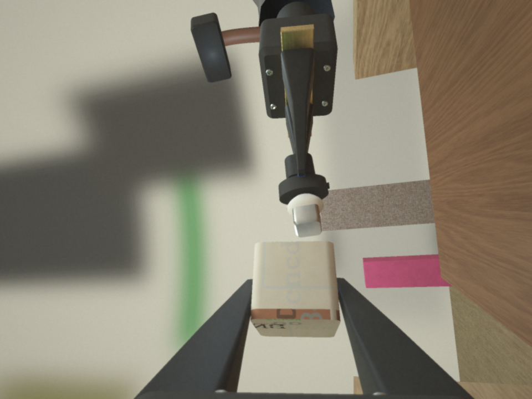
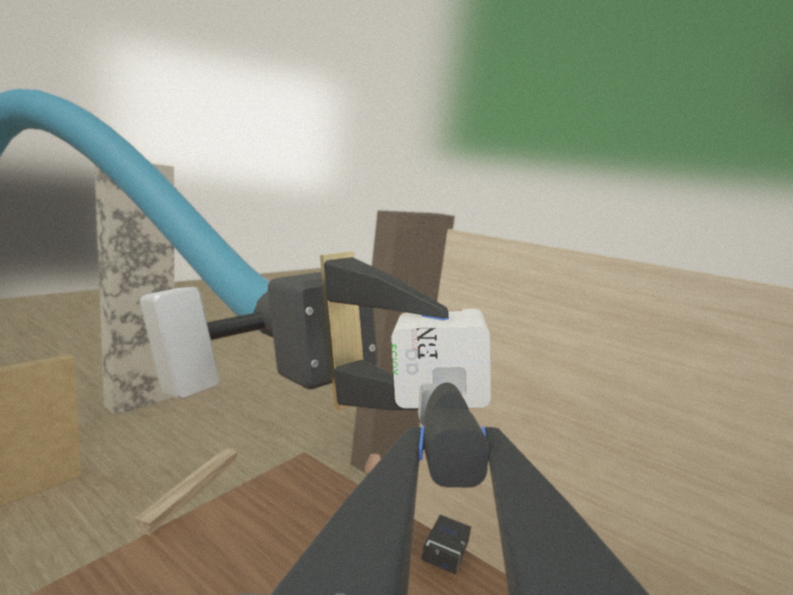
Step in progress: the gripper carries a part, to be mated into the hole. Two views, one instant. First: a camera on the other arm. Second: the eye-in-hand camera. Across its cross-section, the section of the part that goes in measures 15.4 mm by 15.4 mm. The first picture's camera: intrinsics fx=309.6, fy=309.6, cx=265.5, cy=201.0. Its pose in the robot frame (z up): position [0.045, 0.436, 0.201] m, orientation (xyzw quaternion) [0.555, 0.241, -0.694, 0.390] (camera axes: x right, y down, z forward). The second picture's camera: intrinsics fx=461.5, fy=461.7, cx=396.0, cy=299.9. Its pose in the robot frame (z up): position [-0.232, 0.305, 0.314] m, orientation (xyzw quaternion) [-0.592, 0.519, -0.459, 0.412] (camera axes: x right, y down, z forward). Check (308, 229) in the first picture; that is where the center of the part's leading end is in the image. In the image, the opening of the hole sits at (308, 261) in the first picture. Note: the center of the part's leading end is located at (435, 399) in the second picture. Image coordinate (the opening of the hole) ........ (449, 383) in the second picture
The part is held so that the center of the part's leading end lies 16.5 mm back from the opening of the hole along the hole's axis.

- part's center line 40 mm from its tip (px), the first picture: (301, 180)
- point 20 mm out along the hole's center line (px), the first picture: (306, 229)
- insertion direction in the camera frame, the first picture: [-0.03, 0.84, -0.54]
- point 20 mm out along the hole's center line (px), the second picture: (449, 400)
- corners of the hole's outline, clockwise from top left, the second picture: (432, 367), (466, 366), (466, 398), (433, 398)
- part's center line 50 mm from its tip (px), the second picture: (455, 449)
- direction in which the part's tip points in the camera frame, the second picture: [-0.05, -0.12, 0.99]
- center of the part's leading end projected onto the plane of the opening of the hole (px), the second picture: (436, 384)
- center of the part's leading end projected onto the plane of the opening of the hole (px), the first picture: (309, 256)
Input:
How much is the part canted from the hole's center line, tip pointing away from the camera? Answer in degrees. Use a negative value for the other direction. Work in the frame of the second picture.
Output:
5
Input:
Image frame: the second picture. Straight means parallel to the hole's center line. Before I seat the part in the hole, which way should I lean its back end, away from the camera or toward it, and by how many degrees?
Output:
Away from the camera, by 5 degrees.
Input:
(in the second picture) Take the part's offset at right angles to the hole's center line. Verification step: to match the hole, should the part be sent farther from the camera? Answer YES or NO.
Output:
NO
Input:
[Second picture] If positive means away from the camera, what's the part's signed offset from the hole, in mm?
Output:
+1.2 mm
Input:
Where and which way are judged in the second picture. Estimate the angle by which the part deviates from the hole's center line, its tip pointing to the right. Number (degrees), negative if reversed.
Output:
-9
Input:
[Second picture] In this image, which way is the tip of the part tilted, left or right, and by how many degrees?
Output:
Left, 9 degrees
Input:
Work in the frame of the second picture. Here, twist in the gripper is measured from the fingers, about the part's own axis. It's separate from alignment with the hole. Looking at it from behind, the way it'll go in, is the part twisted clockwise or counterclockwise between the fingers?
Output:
clockwise
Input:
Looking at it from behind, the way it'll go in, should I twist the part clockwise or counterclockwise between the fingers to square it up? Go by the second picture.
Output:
counterclockwise
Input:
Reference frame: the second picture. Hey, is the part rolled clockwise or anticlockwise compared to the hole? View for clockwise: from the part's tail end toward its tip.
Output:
clockwise
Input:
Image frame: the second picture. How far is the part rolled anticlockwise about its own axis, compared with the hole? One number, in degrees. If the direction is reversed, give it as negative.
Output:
-6
